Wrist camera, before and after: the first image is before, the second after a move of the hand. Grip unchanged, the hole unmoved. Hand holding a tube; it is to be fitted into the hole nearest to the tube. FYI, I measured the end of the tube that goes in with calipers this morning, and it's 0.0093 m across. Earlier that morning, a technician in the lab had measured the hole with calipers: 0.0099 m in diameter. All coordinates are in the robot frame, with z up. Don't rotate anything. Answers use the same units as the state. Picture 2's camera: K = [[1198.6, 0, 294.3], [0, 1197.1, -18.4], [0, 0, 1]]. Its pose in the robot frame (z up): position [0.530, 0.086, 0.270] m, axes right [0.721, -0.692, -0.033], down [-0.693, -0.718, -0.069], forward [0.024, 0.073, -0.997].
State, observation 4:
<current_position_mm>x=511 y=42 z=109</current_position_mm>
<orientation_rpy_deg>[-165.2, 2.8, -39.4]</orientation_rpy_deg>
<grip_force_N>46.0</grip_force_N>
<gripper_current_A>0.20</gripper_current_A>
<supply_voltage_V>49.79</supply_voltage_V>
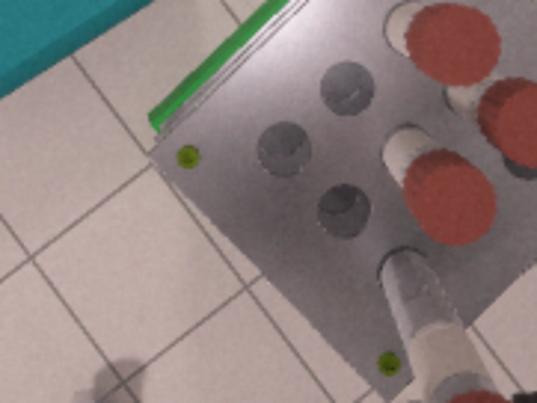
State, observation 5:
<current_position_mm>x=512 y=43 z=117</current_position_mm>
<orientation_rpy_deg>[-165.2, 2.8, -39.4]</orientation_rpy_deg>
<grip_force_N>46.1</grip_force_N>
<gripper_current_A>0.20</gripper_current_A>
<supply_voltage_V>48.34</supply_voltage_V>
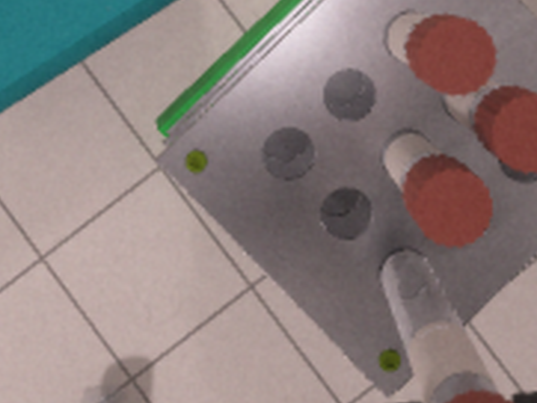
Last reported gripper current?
0.20 A
